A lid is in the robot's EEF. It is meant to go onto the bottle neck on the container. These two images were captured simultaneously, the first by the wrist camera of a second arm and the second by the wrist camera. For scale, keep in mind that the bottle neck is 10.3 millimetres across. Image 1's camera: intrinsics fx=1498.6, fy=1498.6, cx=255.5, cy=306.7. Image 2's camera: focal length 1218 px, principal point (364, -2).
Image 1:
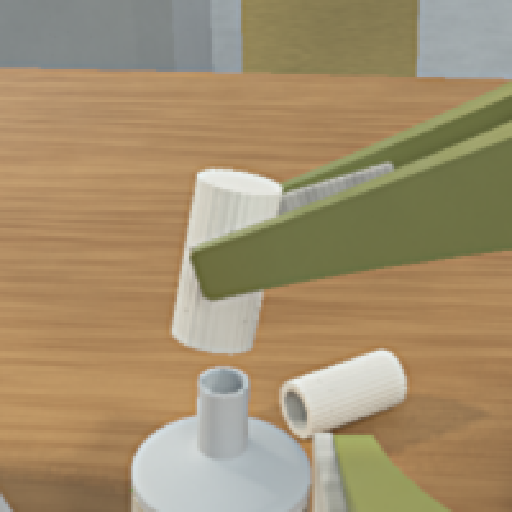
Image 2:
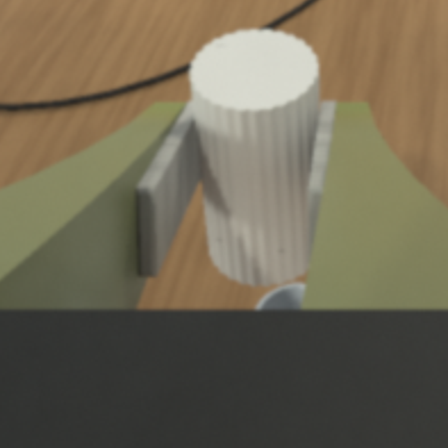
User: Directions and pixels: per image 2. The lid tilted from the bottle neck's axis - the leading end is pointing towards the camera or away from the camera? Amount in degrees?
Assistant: away, 12 degrees
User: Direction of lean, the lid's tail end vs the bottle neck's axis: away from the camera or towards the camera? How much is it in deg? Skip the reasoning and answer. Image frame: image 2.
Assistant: towards, 12 degrees
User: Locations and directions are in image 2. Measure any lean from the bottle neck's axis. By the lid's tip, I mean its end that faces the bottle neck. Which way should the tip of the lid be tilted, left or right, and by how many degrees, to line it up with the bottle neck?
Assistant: Right, 11 degrees
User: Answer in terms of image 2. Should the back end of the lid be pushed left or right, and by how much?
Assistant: Left, 11°
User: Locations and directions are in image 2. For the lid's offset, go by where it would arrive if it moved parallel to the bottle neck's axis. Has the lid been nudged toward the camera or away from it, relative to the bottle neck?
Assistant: Away from it
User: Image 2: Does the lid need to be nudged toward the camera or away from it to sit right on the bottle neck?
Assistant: Toward it
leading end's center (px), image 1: (212, 337)
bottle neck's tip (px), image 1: (223, 381)
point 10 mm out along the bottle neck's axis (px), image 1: (224, 339)
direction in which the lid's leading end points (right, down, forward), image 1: [-0.17, 0.93, 0.32]
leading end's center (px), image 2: (266, 242)
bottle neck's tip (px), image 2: (287, 307)
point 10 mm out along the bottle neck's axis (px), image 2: (267, 255)
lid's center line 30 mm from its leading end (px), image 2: (255, 78)
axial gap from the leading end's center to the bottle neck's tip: 10.4 mm
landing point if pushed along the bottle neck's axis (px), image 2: (286, 296)
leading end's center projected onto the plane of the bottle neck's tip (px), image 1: (211, 381)
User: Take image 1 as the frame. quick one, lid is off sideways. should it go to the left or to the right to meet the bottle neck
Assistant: to the right
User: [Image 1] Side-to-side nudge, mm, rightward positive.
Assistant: 2.4 mm
